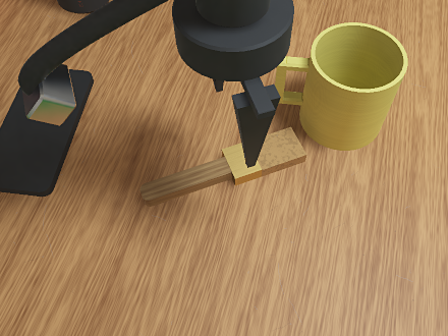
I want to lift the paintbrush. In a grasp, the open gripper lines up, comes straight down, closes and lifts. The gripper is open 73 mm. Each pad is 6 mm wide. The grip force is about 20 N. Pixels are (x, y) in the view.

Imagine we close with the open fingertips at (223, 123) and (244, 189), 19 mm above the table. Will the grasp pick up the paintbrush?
No
